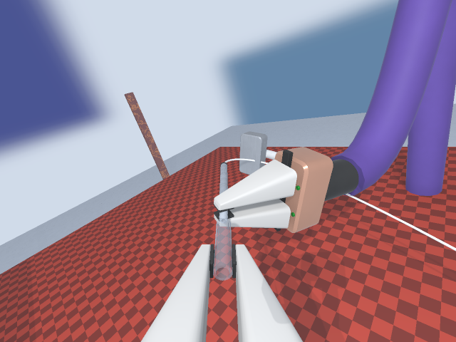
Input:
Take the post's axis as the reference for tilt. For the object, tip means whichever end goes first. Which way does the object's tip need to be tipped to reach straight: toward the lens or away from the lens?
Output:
Toward the lens, by 5°.
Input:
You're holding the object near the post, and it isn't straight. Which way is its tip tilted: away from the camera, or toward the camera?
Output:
away
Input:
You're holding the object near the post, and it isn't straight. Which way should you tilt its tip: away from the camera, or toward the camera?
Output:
toward
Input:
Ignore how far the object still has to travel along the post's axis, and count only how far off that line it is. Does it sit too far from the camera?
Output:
No.
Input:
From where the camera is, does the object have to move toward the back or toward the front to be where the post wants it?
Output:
back
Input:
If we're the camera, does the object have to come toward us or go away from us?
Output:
away from us
